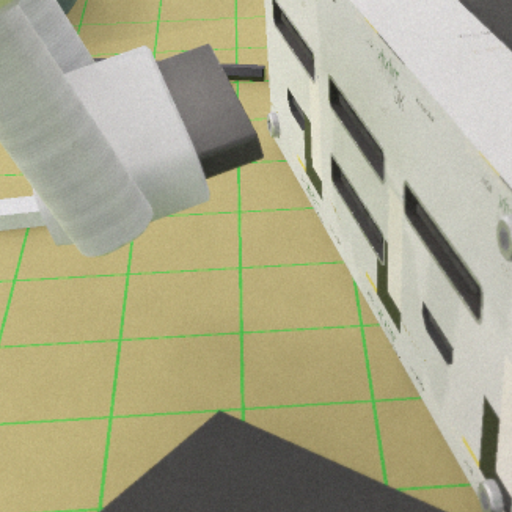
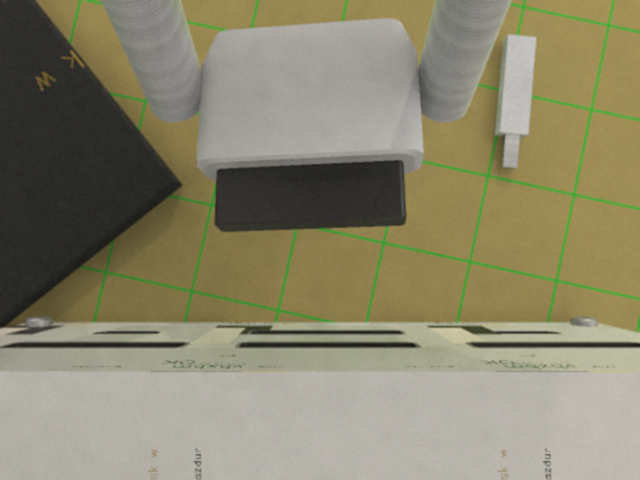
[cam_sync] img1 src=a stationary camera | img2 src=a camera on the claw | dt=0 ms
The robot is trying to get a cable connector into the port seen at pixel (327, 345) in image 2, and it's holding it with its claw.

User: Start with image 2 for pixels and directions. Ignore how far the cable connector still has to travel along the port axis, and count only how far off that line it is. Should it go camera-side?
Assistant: No.

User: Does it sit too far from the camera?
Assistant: No.

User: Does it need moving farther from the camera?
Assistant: Yes.

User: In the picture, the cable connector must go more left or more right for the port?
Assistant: More right

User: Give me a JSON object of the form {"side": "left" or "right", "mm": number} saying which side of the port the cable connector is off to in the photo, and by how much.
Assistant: {"side": "left", "mm": 3}

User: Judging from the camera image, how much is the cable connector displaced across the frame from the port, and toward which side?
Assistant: 3 mm toward the left

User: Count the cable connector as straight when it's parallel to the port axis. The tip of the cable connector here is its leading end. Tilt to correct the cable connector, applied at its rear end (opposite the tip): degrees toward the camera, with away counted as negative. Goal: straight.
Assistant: 12.3°

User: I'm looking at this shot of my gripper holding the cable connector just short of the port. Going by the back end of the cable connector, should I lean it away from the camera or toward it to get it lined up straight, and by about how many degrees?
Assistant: Toward the camera, 12.3°

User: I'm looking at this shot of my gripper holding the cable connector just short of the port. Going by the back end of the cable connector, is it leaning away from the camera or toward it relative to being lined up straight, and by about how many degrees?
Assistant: Away from the camera, 12.3°
